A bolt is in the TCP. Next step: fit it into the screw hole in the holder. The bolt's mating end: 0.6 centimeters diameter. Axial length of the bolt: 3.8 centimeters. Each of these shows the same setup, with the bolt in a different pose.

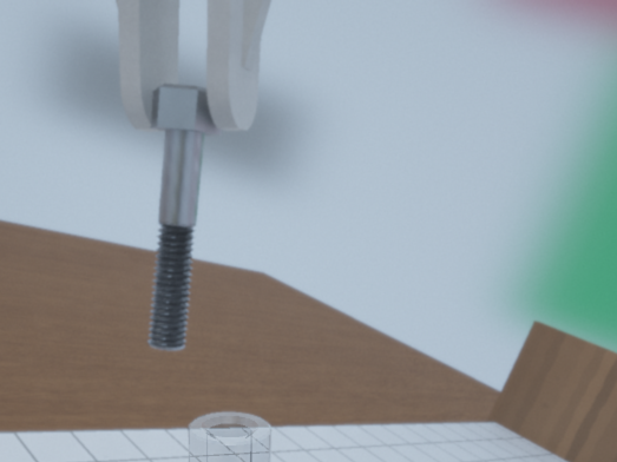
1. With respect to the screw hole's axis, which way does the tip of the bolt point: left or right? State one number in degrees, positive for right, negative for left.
-6

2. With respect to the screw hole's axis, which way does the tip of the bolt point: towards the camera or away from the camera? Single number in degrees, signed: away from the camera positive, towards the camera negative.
-2

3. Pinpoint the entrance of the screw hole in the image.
(229, 426)

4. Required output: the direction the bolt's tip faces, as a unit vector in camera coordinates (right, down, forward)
[-0.10, 0.96, 0.25]

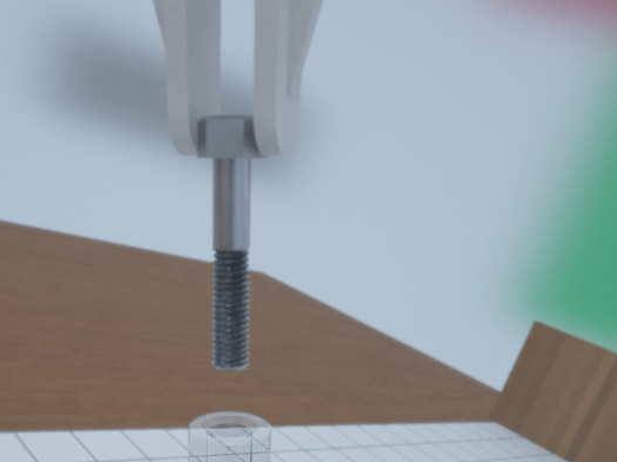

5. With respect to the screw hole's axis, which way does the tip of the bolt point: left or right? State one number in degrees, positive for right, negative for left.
0

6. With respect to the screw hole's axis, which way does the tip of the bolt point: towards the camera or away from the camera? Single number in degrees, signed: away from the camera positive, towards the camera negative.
0

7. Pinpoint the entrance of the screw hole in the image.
(229, 426)

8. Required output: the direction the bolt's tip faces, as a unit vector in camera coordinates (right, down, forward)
[0.00, 0.96, 0.28]

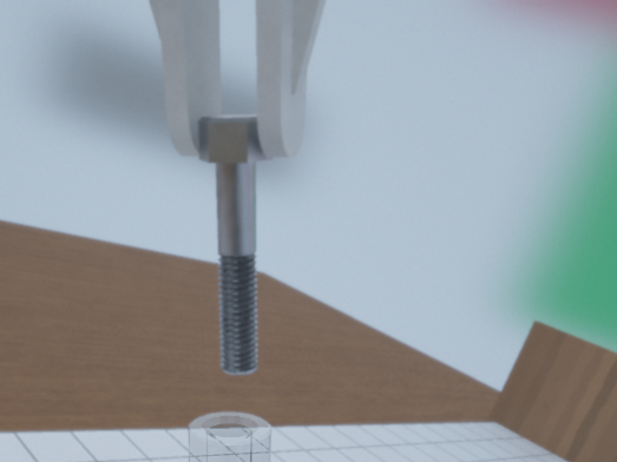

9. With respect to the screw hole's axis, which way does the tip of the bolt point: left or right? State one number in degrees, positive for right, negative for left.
+2

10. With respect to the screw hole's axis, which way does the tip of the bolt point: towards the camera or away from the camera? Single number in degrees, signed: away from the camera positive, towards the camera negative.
+6

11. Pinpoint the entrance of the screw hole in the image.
(229, 426)

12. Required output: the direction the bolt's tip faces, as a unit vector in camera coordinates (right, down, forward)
[0.03, 0.93, 0.38]

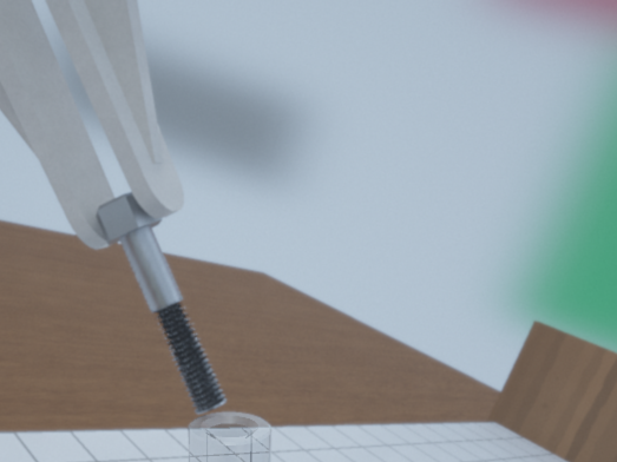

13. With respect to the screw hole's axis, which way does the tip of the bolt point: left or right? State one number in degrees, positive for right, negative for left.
+24

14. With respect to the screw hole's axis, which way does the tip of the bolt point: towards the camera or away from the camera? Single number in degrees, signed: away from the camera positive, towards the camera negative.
-10

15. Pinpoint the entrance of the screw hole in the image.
(229, 426)

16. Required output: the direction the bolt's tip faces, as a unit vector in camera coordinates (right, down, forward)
[0.40, 0.91, 0.10]

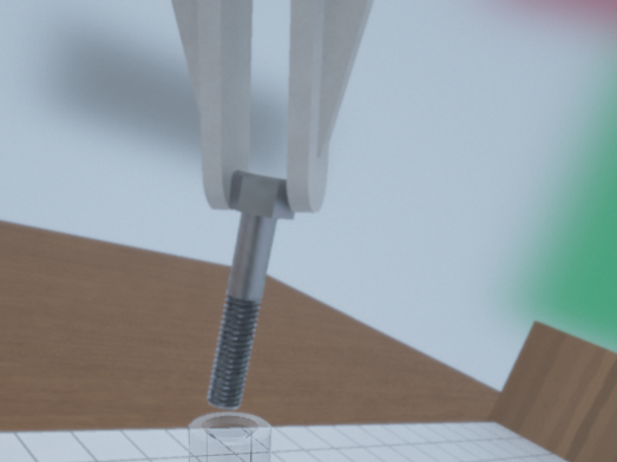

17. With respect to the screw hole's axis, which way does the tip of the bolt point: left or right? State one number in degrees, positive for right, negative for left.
-10

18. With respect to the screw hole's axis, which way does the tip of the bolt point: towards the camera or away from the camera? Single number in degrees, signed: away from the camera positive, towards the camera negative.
+1

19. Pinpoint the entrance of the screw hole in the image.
(229, 426)

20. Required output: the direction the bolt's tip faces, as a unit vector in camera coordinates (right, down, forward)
[-0.17, 0.94, 0.30]
